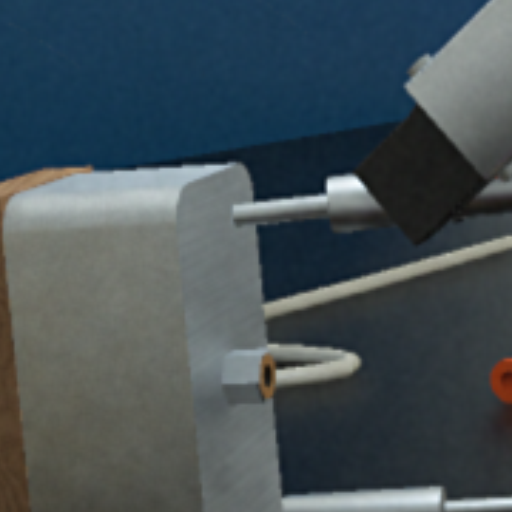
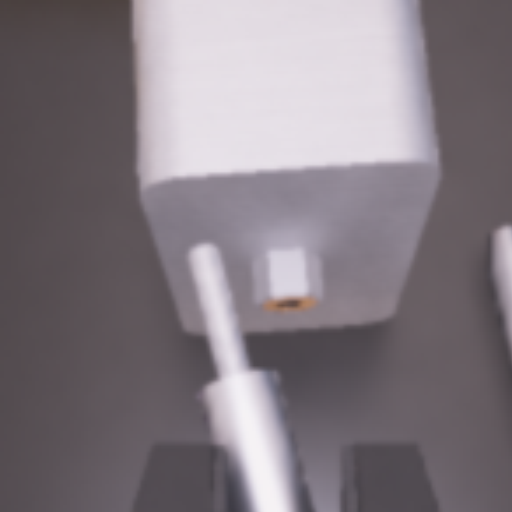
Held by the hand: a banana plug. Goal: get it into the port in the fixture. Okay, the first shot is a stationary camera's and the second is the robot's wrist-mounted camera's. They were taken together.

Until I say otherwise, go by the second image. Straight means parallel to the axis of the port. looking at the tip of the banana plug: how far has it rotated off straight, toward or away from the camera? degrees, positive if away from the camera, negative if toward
+2°

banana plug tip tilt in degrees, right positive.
-11

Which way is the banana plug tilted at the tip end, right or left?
Left

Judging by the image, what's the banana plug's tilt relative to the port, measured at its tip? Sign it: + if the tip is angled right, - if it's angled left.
-11°

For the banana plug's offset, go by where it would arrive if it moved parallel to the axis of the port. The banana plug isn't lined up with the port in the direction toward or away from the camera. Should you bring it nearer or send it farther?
Farther

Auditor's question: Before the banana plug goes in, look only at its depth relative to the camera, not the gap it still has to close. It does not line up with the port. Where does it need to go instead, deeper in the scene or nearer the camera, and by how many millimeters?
Deeper in the scene, 31.5 mm

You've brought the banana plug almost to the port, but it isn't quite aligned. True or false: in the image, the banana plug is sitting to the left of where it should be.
True
